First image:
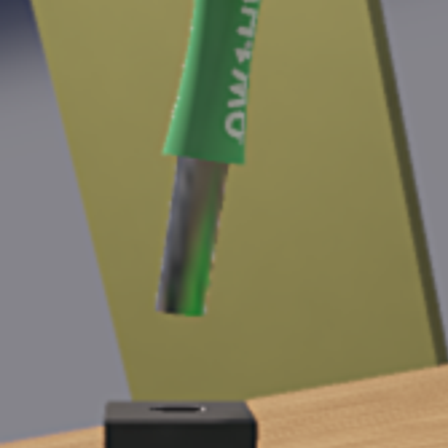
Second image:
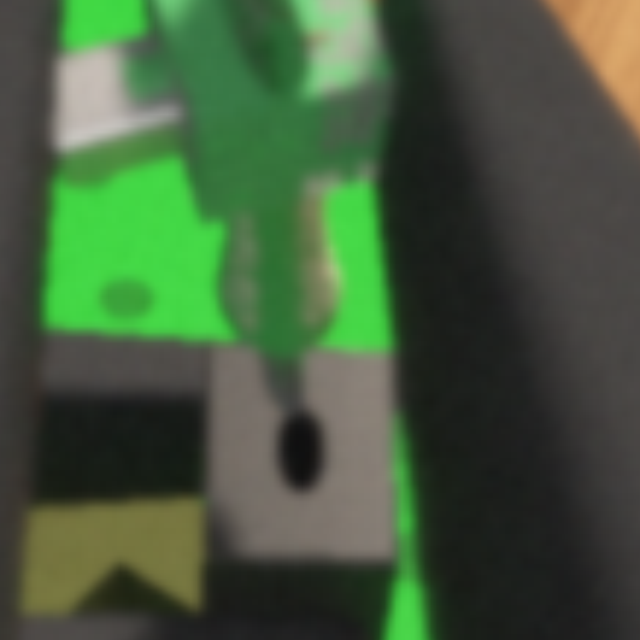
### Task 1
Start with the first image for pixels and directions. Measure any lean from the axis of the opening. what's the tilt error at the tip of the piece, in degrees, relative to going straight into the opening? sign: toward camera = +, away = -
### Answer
-3°
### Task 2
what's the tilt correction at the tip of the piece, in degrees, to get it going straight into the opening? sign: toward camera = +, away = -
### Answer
+3°
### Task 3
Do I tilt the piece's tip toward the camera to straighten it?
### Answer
Yes.
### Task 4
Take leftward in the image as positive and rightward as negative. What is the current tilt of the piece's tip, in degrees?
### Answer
8°
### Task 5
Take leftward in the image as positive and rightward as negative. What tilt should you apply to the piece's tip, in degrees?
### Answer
-8°
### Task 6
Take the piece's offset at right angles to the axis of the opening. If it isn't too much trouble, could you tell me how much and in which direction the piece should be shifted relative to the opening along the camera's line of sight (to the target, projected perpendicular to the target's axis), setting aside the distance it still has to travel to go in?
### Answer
1.6 mm away from the camera
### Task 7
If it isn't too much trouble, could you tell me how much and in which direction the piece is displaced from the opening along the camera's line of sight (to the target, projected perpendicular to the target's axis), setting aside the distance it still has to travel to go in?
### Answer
1.6 mm toward the camera
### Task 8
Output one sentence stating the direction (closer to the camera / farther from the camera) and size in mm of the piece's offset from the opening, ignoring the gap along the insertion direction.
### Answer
The piece is 1.6 mm closer to the camera.
